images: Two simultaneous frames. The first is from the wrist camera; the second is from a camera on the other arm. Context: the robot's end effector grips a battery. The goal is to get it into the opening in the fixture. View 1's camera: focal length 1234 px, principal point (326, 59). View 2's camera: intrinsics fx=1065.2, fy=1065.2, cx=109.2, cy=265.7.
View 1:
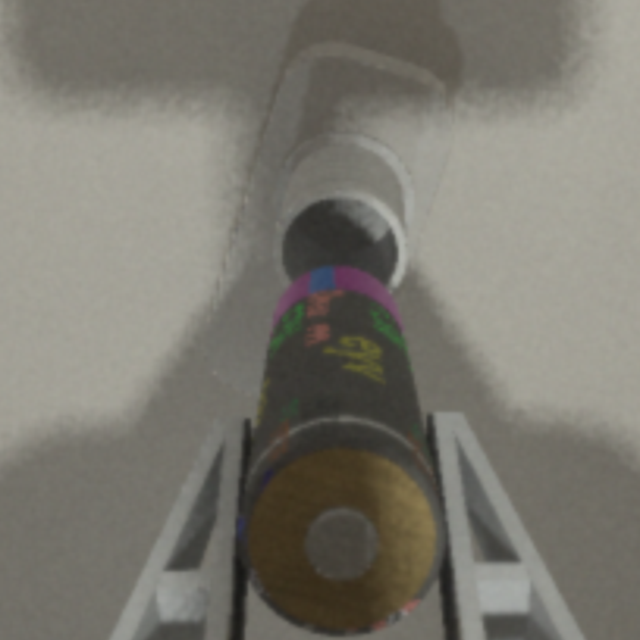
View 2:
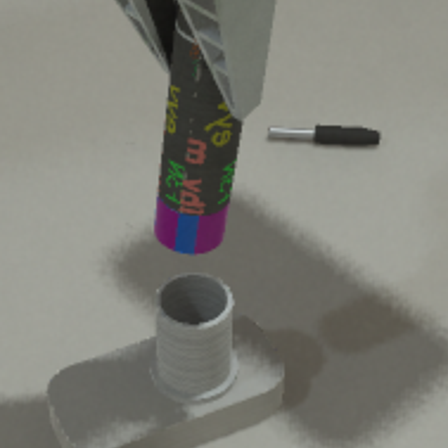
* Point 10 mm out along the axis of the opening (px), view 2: (193, 273)
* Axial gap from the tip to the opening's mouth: 27 mm
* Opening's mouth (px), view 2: (193, 299)
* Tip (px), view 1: (336, 329)
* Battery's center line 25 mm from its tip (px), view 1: (338, 388)
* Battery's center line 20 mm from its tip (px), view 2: (197, 170)
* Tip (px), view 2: (188, 232)
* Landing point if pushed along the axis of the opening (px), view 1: (341, 263)

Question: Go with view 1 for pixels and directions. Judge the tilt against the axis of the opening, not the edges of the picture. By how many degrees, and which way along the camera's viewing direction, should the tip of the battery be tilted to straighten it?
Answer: 7.0° toward the camera

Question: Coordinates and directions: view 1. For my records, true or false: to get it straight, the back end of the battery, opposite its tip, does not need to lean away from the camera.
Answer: False
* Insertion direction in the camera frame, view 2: [0.06, 0.71, 0.70]

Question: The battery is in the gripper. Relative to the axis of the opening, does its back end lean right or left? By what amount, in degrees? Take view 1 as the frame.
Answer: 1.7° right

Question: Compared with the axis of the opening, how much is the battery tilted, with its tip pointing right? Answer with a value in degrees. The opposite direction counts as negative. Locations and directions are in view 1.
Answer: -1.7
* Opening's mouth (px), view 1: (339, 253)
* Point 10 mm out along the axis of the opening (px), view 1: (338, 275)
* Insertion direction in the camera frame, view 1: [0.04, -0.18, 0.98]
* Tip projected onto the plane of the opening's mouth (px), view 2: (189, 302)

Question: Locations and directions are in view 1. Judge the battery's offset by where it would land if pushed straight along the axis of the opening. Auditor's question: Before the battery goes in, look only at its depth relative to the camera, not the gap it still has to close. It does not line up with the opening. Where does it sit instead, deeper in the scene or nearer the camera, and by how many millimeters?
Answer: Deeper in the scene, 2 mm

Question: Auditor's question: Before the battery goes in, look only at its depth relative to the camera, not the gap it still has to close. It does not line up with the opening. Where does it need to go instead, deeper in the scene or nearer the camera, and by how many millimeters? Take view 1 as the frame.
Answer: Nearer the camera, 2 mm
